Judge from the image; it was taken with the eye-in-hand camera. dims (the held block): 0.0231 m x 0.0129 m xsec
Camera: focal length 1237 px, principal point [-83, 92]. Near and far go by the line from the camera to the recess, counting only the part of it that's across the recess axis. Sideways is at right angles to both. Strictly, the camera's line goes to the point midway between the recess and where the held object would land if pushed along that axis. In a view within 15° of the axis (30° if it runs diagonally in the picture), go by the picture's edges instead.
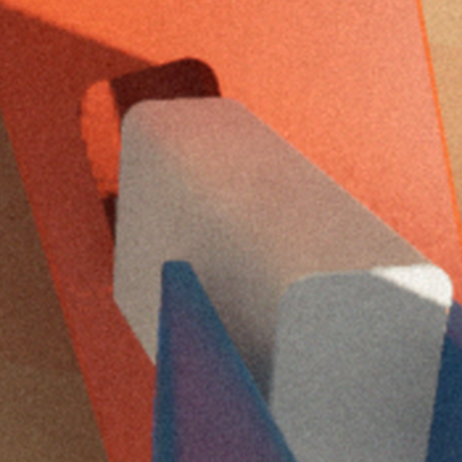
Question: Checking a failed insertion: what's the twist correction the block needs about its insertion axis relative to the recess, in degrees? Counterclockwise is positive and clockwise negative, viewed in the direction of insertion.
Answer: 17°
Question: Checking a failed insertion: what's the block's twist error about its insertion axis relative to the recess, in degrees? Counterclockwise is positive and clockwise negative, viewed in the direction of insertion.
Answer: -17°
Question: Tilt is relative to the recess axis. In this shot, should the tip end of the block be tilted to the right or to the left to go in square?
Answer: It should be tilted to the right.
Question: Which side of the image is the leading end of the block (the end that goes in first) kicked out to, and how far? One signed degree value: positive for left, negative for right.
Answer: 6°
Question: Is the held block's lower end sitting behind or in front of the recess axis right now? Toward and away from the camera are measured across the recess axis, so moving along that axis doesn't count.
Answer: behind
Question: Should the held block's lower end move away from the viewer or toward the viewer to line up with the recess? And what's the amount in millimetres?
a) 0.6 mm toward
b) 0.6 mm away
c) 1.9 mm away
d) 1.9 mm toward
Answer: d
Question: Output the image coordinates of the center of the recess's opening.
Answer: [168, 177]
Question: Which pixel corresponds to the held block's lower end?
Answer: [178, 206]
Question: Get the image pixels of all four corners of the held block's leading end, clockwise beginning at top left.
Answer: [122, 101], [248, 95], [230, 303], [111, 311]
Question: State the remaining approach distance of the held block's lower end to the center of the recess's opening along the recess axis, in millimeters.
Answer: 2.9 mm
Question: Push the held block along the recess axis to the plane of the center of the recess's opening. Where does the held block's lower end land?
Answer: [172, 194]
